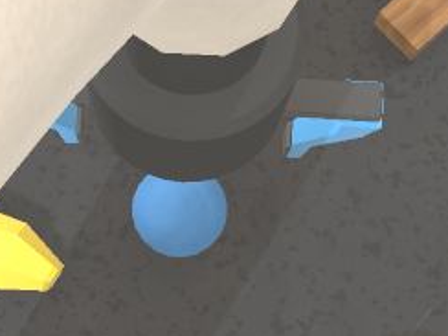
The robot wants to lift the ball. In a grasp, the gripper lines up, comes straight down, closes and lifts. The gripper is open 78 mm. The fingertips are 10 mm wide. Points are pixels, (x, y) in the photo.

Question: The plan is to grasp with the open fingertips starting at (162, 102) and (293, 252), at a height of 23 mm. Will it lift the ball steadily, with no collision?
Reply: No
